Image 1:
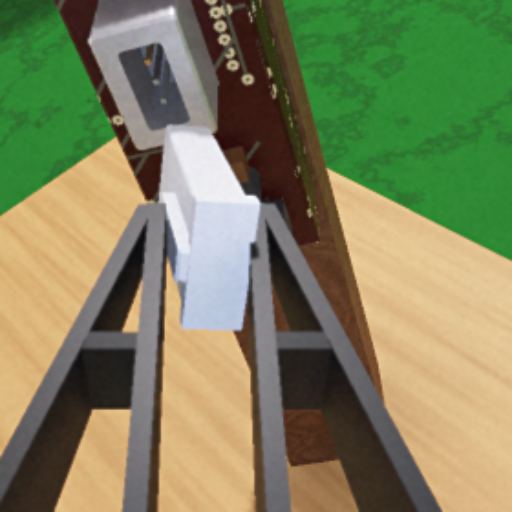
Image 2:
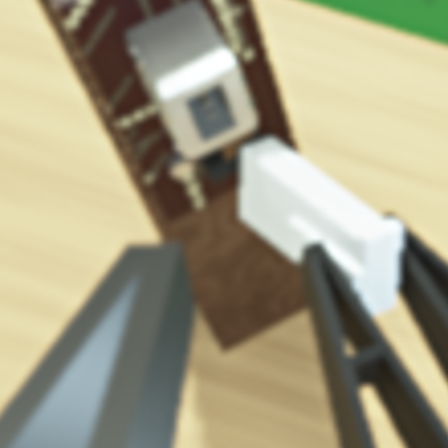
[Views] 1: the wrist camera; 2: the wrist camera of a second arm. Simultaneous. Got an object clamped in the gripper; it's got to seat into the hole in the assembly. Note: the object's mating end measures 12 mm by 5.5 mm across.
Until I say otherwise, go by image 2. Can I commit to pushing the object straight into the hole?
Not yet. Swing the object's rear end 16 degrees left and 13 degrees farther from the camera, pivoting on its tip. Twist it 25 degrees counterclockwise, as seen from its rear end. Shift the object 1 mm left and 8 mm closer to the camera. Then slide it straight in.

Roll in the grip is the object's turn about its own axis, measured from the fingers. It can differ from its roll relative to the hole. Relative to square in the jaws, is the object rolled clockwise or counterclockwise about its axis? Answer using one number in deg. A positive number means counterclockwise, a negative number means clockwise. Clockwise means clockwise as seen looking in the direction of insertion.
-7
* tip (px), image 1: (183, 171)
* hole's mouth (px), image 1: (155, 88)
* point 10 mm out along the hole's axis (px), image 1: (149, 134)
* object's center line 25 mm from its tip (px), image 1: (215, 255)
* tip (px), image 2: (255, 177)
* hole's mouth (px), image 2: (211, 113)
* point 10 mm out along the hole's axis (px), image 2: (243, 167)
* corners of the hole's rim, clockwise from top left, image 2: (183, 100), (221, 81), (238, 126), (202, 144)
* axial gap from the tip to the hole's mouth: 8 mm
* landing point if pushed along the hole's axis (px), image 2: (231, 137)
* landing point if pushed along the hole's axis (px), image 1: (185, 135)

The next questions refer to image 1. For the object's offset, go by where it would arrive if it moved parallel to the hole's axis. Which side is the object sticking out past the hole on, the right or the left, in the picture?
right

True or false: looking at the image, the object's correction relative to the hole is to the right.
False
